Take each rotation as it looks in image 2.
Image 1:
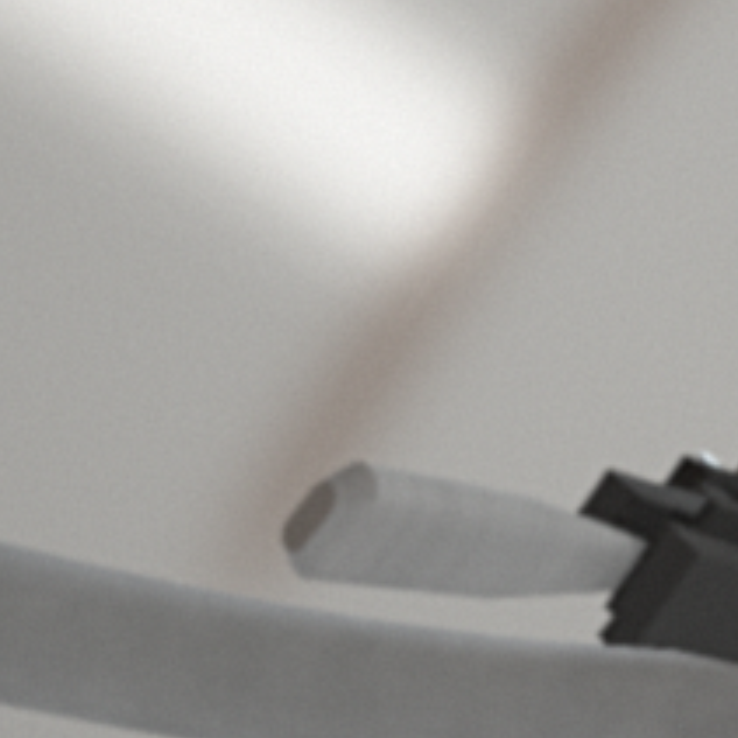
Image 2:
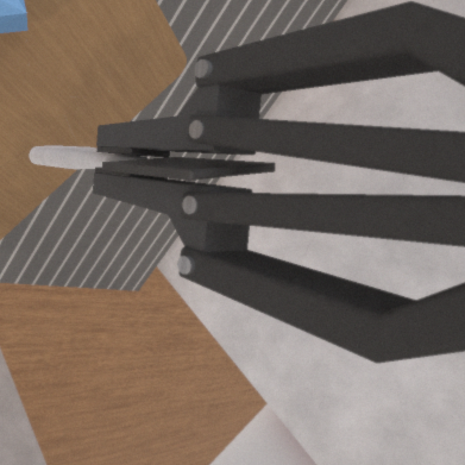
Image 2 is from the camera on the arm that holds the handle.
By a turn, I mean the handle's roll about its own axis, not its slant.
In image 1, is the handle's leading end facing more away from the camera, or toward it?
Toward
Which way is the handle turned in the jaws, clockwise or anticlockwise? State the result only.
Anticlockwise
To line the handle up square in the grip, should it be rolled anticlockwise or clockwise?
Clockwise
